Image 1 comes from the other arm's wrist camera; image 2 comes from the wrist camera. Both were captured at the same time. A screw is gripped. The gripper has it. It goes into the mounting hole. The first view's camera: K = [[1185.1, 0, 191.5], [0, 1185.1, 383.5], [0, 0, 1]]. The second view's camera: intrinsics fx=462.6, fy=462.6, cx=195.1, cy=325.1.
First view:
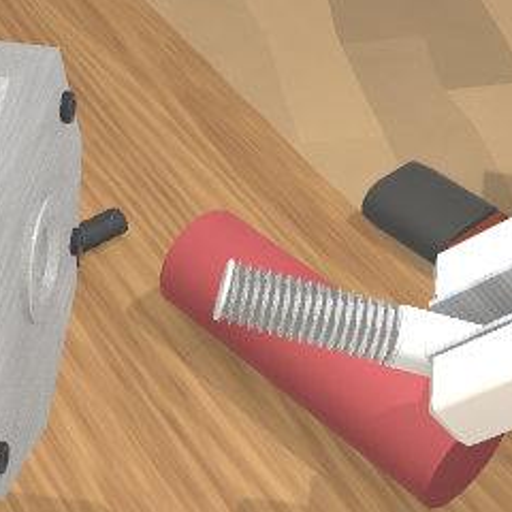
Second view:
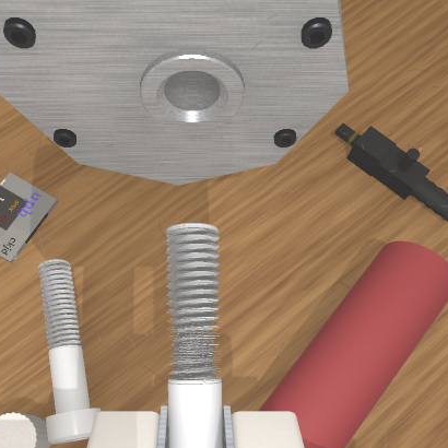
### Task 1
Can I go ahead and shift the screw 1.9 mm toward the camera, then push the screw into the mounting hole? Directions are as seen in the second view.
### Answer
Not yet. Swing the screw's back end 11° toward the camera, pivoting on its tip. Then make that move, and push it straight in.
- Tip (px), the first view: (221, 289)
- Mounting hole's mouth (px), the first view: (48, 260)
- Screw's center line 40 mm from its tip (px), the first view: (430, 344)
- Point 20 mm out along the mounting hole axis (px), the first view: (155, 273)
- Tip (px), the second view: (192, 229)
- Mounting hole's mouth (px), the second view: (192, 98)
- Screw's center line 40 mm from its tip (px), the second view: (195, 412)
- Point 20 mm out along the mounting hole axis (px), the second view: (192, 175)
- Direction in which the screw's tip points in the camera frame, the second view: [-0.02, -1.00, 0.05]
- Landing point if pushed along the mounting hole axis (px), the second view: (192, 104)
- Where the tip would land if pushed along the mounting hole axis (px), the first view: (49, 267)

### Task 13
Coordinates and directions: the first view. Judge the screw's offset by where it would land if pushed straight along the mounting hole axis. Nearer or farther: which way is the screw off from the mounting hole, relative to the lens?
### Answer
Farther

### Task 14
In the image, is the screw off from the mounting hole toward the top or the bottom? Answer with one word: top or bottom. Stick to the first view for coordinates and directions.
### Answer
bottom
